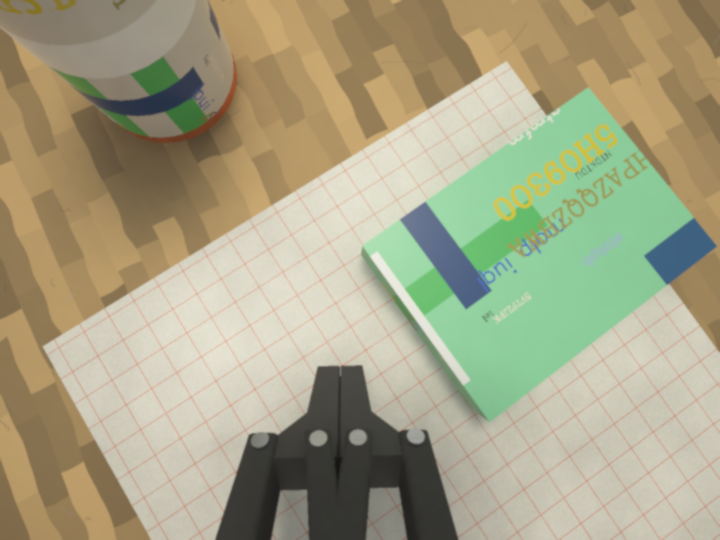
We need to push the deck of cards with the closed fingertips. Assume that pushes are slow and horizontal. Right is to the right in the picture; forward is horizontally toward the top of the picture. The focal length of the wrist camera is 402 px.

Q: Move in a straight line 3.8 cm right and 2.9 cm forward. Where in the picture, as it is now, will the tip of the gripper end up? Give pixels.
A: (451, 295)

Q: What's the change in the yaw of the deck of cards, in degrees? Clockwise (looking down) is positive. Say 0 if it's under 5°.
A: 0

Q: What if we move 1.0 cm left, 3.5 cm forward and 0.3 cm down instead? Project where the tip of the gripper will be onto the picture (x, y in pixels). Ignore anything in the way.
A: (311, 277)

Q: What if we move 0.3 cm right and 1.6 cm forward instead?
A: (350, 334)
